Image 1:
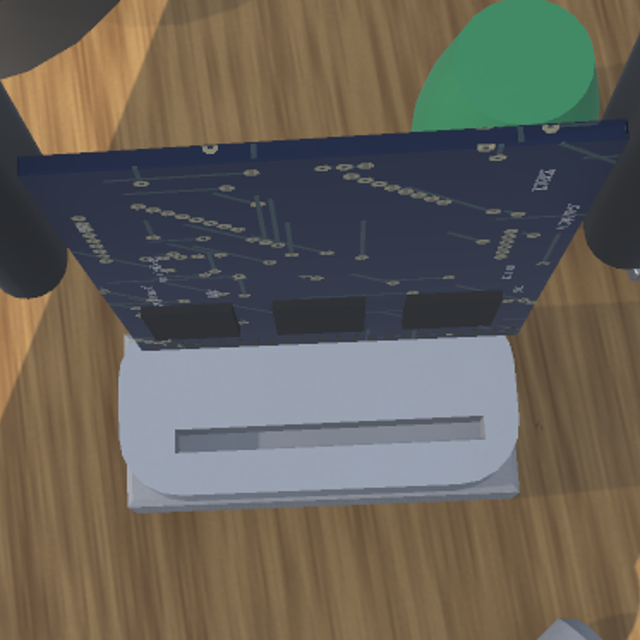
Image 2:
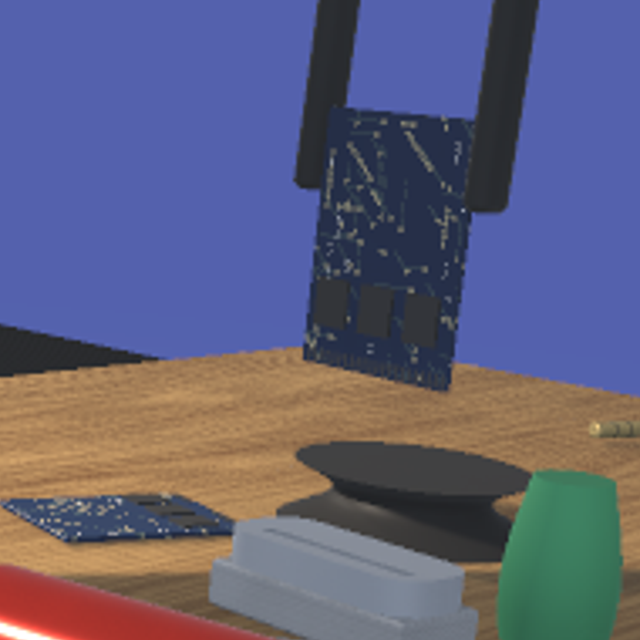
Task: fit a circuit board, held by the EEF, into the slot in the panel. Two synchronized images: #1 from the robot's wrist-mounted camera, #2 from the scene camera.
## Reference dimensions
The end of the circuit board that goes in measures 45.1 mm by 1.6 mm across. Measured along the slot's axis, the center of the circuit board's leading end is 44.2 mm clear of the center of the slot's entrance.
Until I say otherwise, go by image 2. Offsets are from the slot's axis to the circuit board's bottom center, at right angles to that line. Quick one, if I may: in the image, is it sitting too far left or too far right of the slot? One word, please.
right
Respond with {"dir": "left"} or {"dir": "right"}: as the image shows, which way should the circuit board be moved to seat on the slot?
{"dir": "left"}
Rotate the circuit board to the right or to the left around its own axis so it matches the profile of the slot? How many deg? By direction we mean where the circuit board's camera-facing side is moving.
Right, 1°
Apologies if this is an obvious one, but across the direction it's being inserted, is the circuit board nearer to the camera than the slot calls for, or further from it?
further
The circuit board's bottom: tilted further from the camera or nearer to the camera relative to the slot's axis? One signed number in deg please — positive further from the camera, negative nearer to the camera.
0
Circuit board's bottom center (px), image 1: [326, 337]
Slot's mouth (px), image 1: [327, 434]
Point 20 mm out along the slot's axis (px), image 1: [325, 413]
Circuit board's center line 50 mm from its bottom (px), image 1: [317, 206]
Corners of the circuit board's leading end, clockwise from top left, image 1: [144, 338], [513, 322], [514, 335], [145, 351]
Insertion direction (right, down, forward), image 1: [0.13, 0.22, 0.97]
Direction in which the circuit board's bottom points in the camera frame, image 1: [0.13, 0.22, 0.97]
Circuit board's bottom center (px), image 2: [373, 375]
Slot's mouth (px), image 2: [336, 551]
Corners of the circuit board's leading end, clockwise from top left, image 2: [303, 360], [307, 360], [448, 392], [443, 392]
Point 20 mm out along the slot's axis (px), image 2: [345, 473]
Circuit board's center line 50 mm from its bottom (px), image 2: [397, 171]
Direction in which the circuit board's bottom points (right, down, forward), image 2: [-0.06, 0.98, 0.21]
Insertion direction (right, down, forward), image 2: [-0.06, 0.98, 0.21]
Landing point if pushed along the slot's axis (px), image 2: [352, 549]
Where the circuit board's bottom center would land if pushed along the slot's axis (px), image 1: [330, 400]
